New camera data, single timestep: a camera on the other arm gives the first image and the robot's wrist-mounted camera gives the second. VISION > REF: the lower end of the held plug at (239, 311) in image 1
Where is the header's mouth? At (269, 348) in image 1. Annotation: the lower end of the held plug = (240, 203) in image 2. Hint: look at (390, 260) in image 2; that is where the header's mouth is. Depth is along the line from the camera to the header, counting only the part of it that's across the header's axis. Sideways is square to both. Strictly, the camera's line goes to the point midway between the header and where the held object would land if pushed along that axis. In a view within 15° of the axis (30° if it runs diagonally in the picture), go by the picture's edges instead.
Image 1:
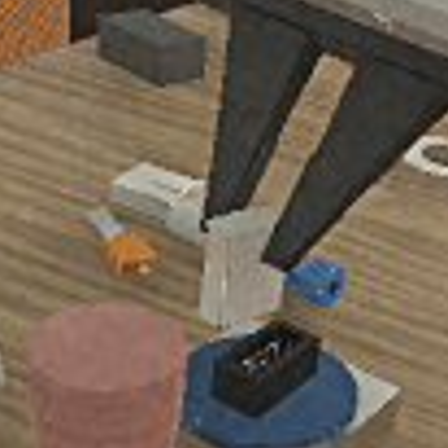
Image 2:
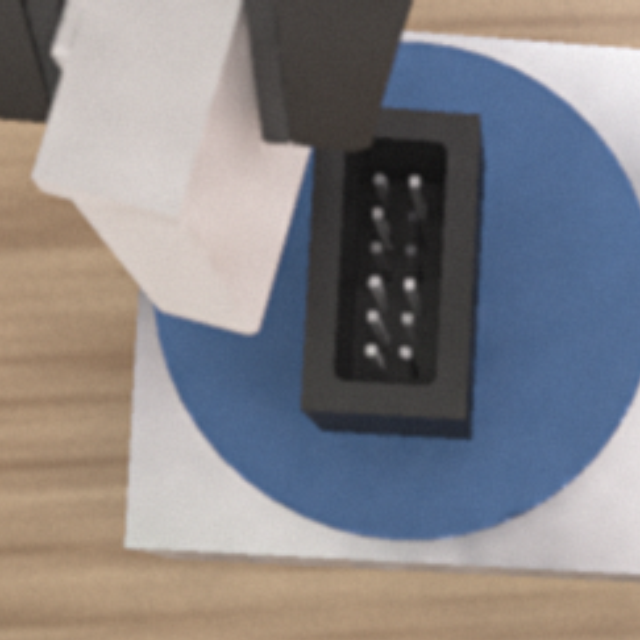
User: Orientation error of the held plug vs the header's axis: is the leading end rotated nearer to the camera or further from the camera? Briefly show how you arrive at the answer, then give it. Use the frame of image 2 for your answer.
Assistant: Leading end at (240, 203)
20 mm back along its center line: (180, 80)
If it were straight, that would be at (171, 99)
The difference has a component of 14.1 px further from the camera
At about 15.12 px/mm, that's 14.1 / 15.12 = 0.9 mm
Its top leans asin(0.9 / 20) = 3° that way, so its leading end points nearer to the camera
=> nearer

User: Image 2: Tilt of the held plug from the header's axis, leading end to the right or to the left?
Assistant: left

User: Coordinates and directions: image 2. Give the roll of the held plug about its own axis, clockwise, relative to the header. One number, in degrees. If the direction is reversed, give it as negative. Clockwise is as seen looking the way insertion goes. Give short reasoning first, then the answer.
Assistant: Across its leading end, its midline runs from (189, 189) to (291, 217)
Matched to the header, that would run from (187, 199) to (292, 207)
So it's rolled about 11° clockwise
=> +11

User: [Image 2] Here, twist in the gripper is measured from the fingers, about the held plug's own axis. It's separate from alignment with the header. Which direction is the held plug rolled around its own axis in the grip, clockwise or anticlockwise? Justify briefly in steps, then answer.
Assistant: Across its leading end, its midline runs from (189, 189) to (291, 217)
Square in the fingers, that would run from (187, 199) to (292, 207)
So it's rolled about 12° clockwise
=> clockwise

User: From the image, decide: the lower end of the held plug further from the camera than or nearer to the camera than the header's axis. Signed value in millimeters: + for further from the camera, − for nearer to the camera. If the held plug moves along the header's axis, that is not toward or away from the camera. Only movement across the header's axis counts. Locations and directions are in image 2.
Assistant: +8.3

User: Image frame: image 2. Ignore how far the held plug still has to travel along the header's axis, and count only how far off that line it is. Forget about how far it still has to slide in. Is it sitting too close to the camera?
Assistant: No

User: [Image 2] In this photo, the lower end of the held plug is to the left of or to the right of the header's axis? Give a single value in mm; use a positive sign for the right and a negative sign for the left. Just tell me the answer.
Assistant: -9.0

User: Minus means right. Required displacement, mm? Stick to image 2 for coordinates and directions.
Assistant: -9.0 mm

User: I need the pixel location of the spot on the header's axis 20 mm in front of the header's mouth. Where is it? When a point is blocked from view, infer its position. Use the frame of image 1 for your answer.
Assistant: (276, 279)

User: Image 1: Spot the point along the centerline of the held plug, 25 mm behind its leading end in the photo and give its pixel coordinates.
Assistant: (253, 224)

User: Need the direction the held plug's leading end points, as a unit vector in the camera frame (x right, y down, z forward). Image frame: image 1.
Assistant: [-0.22, 0.87, 0.45]

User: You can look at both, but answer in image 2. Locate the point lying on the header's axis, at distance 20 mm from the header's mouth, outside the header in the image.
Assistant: (359, 175)

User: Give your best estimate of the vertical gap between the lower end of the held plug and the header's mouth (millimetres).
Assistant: 4.3 mm

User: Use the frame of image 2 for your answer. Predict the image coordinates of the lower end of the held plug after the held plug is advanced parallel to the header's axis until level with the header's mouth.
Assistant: (252, 221)

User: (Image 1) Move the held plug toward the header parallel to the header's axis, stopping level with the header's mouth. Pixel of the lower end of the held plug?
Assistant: (237, 326)

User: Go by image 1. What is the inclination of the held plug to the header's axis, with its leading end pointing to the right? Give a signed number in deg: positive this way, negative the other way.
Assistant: -3

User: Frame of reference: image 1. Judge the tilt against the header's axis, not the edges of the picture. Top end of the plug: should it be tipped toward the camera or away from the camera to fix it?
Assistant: toward

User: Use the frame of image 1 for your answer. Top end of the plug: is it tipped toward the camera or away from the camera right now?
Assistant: away
